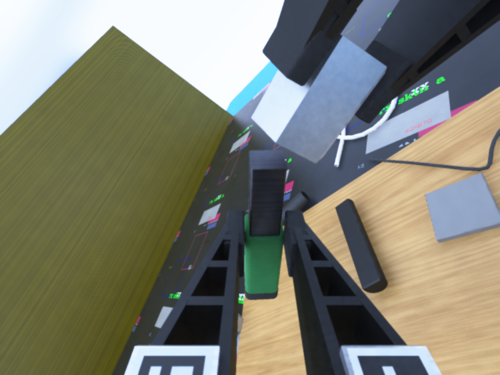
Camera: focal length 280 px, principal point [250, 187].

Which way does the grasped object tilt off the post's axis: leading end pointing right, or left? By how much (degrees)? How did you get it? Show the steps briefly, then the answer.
Leading end at [288, 138]
30 mm back along its center line: [343, 53]
If it were straight, that would be at [298, 41]
The difference has a component of 48.9 px right
At about 3.56 px/mm, that's 48.9 / 3.56 = 13.7 mm
Its rear end leans asin(13.7 / 30) = 27° that way, so its leading end points left
Answer: 27 degrees left

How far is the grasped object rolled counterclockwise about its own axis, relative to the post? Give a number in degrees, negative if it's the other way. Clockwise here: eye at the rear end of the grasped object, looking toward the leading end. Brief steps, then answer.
Across its leading end, its midline runs from [253, 119] to [321, 155]
Matched to the post, that would run from [253, 120] to [320, 155]
So it's rolled about 2° clockwise
Answer: -2

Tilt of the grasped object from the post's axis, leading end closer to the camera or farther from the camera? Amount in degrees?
12 degrees closer
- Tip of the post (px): [267, 159]
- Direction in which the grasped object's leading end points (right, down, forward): [-0.48, 0.76, 0.43]
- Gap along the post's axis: 8.4 mm
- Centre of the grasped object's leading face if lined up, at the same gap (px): [268, 138]
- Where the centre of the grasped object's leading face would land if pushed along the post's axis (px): [286, 159]
